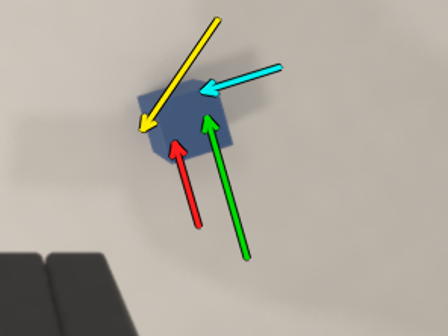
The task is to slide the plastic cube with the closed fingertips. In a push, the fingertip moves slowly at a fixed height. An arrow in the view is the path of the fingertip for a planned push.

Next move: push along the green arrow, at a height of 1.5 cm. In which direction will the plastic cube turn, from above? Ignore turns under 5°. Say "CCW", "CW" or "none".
CCW
